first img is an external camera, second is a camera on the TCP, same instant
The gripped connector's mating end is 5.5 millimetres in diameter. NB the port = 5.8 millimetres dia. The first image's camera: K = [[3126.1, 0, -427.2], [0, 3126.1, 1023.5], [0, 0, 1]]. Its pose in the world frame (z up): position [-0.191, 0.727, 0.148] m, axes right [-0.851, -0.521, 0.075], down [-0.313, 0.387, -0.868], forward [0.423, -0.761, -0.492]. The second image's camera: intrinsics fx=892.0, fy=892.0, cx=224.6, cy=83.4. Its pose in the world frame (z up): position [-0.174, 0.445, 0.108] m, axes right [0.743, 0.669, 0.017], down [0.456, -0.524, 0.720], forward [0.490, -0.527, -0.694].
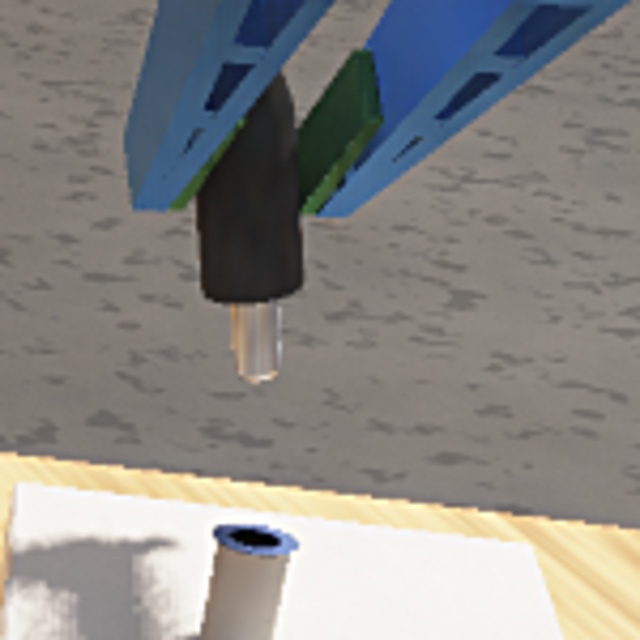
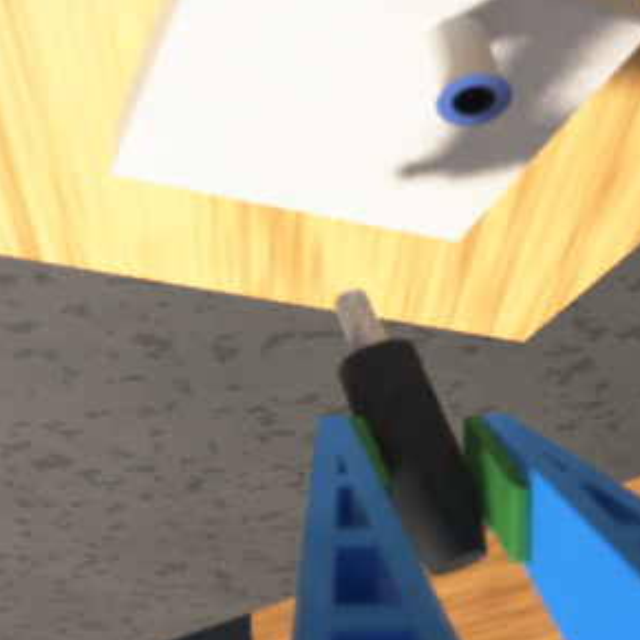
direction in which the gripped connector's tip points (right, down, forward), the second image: [-0.26, -0.71, 0.66]
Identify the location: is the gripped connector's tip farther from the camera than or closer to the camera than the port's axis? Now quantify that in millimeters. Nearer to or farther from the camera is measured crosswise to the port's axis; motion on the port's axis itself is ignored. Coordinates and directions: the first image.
38.6 mm farther
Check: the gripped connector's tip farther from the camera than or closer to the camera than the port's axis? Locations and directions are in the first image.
farther
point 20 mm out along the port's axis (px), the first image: [289, 363]
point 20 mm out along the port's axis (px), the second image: [510, 228]
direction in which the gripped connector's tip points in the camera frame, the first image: [0.17, 0.84, 0.51]
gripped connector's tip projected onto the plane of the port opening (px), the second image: [344, 256]
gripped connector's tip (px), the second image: [348, 294]
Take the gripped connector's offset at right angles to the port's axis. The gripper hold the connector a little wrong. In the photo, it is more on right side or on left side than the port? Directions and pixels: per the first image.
Left side
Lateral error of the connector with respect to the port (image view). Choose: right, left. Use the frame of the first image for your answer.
Left
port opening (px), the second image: [473, 100]
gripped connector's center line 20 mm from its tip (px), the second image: [399, 418]
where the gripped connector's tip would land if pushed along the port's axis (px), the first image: [248, 430]
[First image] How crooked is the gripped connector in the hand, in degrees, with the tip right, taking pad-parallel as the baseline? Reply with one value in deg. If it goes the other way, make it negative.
14.3
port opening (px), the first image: [255, 539]
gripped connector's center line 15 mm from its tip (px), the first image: [251, 254]
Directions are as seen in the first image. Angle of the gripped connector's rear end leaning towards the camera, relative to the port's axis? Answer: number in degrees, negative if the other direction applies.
5.1
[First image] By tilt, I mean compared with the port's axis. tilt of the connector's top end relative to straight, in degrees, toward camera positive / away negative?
+5.1°
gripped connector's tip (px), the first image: [258, 375]
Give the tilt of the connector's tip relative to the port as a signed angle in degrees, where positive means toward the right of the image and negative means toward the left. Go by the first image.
+13.4°
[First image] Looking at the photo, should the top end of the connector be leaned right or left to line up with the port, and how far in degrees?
Right, 13.4°
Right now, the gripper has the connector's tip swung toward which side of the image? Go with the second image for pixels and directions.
Left
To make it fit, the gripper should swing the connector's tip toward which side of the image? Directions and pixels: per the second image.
Right
